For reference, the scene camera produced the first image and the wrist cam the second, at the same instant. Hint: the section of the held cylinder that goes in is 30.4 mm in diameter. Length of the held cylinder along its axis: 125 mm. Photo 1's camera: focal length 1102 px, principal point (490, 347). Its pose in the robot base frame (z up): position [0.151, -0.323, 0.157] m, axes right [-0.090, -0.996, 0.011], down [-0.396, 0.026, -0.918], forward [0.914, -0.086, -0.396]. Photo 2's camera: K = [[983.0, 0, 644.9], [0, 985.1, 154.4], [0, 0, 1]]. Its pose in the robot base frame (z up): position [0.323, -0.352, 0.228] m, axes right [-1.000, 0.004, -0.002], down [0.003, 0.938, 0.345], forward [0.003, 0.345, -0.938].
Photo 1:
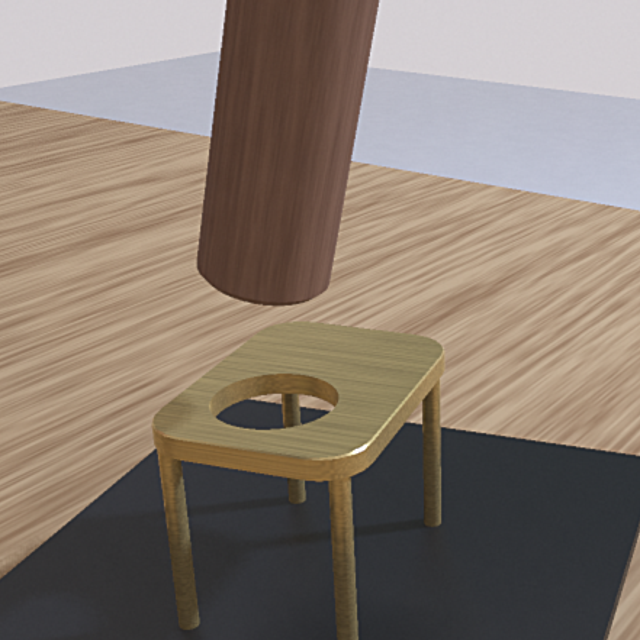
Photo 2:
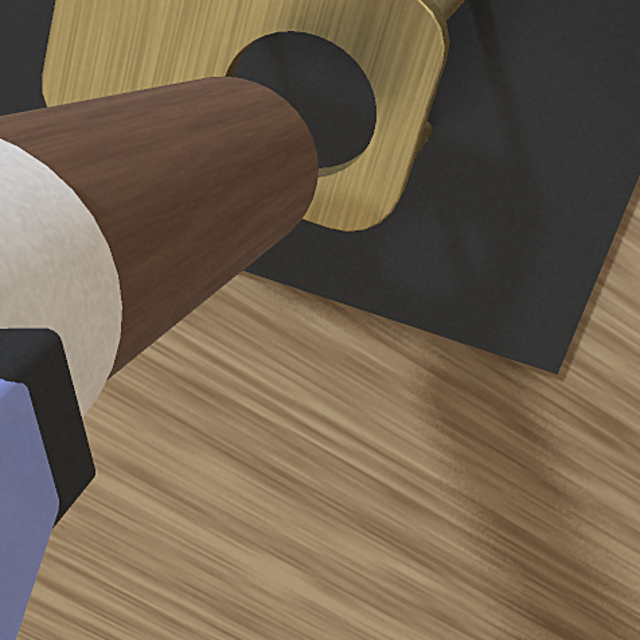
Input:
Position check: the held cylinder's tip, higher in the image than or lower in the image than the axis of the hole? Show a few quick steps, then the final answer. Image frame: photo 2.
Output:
Tip at (230, 164), hole at (299, 106)
Gap along the axis ≈ 30.3 mm
Pushed straight in, it lands at (290, 110)
Its miss has a component of 4.1 px toward the bottom of the picture
Scale that way ≈ 4.81 px/mm
Offset = 4.1 / 4.81 = 0.9 mm
Final answer: lower
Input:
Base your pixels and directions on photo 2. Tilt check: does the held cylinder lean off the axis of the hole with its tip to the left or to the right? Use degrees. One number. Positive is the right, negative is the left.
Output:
-5
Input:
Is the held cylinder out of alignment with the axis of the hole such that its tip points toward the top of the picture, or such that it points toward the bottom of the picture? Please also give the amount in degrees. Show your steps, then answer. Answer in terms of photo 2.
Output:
Tip at (230, 164)
50 mm back along its center line: (93, 227)
If it were straight, that would be at (69, 307)
The difference has a component of 77.2 px toward the top of the picture
At about 7.52 px/mm, that's 77.2 / 7.52 = 10.3 mm
Its rear end leans asin(10.3 / 50) = 12° that way, so its tip points toward the bottom of the picture
Final answer: down, 12 degrees
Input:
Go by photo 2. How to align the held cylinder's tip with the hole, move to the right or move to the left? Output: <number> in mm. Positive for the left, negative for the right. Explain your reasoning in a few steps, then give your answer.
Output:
Tip at (230, 164), hole at (299, 106)
Gap along the axis ≈ 30.3 mm
Pushed straight in, it lands at (290, 110)
Its miss has a component of 9.4 px to the left
Scale that way ≈ 4.99 px/mm
Offset = 9.4 / 4.99 = 1.9 mm
Final answer: -1.9
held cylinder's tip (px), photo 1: (262, 279)
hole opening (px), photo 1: (274, 400)
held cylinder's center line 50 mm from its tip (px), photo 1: (293, 68)
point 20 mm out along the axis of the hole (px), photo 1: (268, 323)
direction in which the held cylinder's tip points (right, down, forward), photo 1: [-0.22, 0.87, 0.45]
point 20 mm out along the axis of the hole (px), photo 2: (263, 139)
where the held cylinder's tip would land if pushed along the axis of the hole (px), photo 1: (271, 396)
